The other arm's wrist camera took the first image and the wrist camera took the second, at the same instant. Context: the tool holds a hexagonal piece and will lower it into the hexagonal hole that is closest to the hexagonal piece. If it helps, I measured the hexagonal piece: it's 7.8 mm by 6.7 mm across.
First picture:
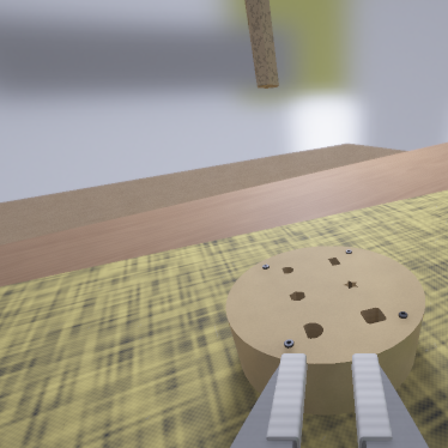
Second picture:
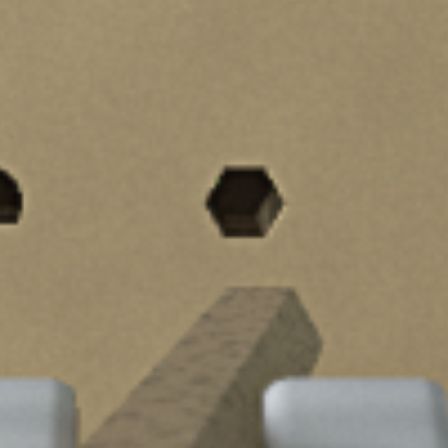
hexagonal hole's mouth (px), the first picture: (297, 296)
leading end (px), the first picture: (268, 86)
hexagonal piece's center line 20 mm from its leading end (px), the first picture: (257, 6)
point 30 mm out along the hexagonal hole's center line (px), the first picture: (291, 240)
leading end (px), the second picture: (260, 342)
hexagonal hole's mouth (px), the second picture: (245, 203)
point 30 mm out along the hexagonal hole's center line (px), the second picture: (257, 230)
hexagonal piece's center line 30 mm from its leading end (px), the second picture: (205, 430)
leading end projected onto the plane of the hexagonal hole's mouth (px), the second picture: (224, 220)
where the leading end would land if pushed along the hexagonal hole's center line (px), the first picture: (293, 294)
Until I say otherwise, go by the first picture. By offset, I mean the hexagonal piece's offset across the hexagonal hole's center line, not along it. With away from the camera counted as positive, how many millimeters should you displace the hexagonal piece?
-2 mm
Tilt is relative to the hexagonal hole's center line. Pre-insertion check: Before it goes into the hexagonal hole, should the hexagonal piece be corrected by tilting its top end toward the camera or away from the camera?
Its top end should be tilted 7° toward the camera.
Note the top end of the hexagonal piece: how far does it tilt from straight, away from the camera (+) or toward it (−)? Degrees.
7°
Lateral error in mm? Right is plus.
-2 mm
